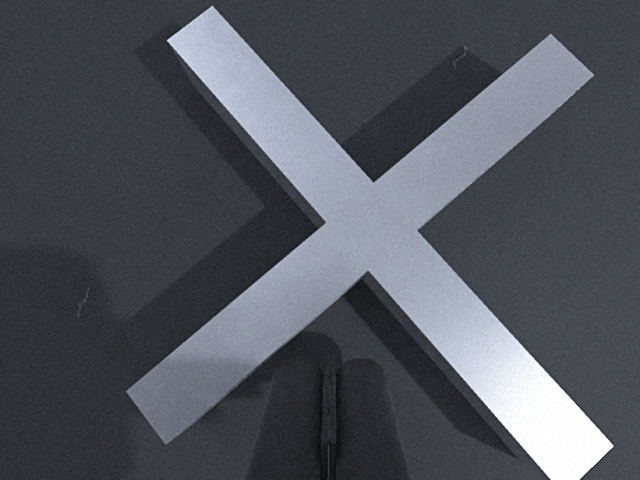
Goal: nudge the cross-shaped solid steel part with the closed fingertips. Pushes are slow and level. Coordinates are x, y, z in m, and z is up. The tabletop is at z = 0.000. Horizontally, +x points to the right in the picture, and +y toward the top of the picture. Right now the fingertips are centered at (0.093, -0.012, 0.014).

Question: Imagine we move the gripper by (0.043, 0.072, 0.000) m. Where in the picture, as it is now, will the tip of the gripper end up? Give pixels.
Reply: (476, 119)

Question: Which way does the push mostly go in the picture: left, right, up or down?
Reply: up

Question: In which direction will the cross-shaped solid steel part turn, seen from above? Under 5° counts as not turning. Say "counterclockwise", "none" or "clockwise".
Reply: counterclockwise

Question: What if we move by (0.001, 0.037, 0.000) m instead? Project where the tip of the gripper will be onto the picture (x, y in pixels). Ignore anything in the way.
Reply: (334, 239)
